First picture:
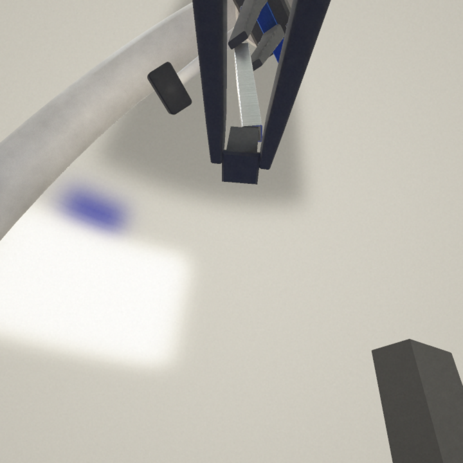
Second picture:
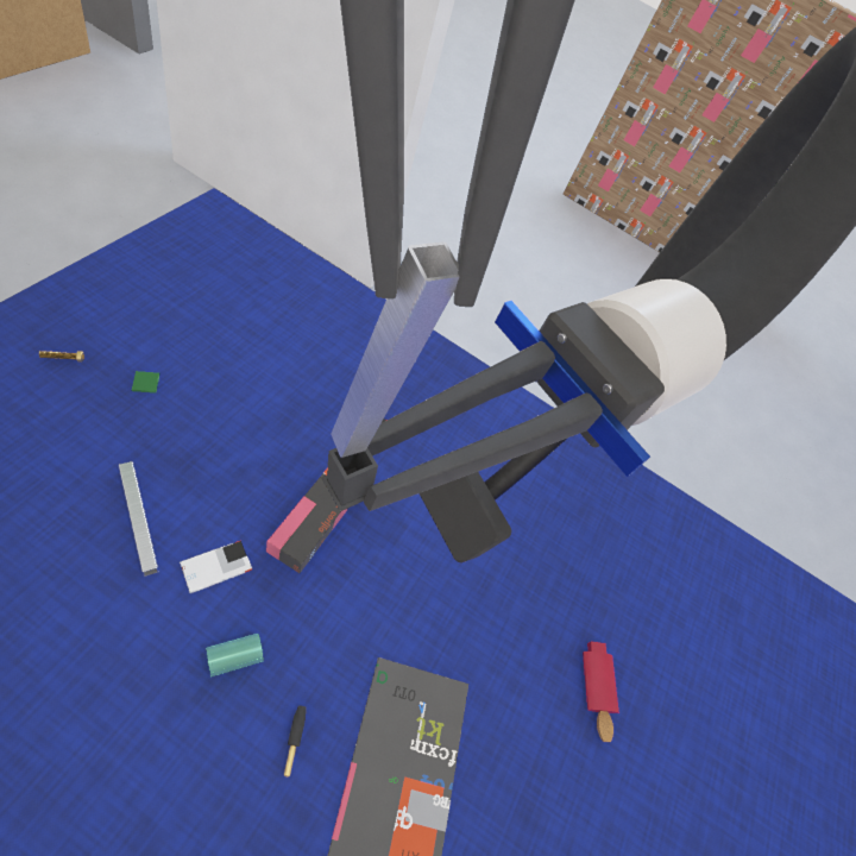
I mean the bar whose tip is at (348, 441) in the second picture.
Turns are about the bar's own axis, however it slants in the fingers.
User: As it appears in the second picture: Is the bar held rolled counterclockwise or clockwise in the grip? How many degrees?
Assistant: Counterclockwise, 30°
